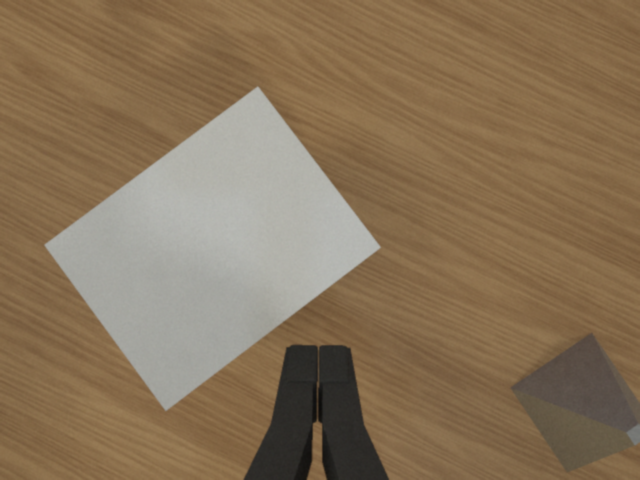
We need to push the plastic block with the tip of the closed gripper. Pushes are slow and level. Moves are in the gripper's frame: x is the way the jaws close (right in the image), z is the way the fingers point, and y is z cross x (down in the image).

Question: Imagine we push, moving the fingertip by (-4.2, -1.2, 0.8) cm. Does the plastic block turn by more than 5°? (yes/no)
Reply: yes

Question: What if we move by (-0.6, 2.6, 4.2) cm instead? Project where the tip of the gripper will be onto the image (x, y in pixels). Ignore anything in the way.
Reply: (306, 332)

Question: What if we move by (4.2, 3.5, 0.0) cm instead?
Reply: (426, 430)

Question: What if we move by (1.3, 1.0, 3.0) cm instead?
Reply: (349, 325)

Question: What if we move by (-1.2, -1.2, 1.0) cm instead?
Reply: (285, 319)

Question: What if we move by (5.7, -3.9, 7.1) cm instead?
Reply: (449, 178)

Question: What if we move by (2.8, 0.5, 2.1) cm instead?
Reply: (390, 331)

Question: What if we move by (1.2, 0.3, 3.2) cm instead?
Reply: (347, 310)

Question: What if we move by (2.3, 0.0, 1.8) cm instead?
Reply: (379, 329)
